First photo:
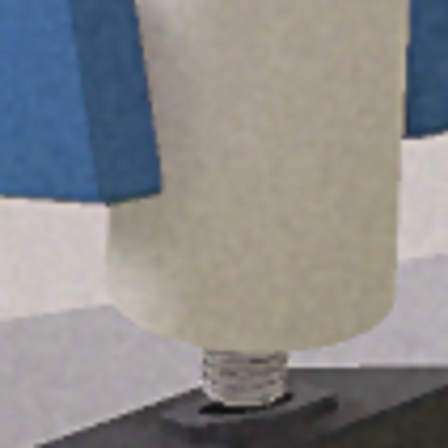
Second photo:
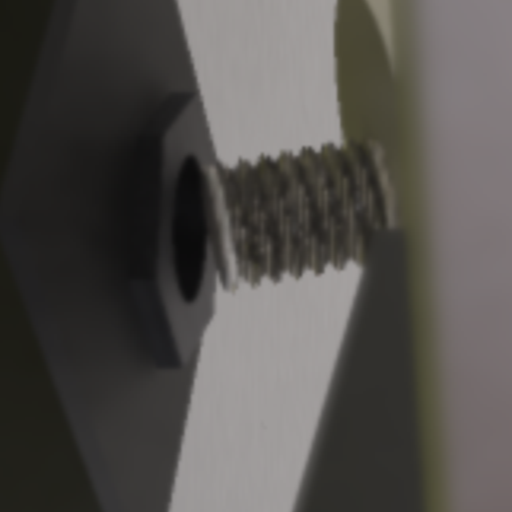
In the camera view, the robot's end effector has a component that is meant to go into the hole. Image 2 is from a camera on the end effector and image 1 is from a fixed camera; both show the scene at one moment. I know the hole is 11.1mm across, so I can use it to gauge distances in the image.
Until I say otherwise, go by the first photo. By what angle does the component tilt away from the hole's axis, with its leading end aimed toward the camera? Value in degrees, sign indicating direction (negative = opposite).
-18
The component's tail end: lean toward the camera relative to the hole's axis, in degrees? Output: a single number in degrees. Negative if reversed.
+18
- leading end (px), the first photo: [243, 387]
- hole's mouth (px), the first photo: [246, 403]
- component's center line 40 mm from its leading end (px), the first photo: [263, 60]
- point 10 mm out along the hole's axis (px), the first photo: [233, 316]
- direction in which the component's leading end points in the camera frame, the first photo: [-0.07, 0.92, 0.38]
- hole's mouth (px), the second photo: [190, 228]
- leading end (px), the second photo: [213, 229]
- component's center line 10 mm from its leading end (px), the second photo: [347, 204]
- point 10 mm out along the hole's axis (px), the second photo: [326, 229]
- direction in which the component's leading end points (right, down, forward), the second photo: [-0.94, 0.18, -0.28]
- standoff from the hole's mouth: 2 mm
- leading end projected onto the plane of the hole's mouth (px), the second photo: [189, 229]
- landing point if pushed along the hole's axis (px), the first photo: [245, 403]
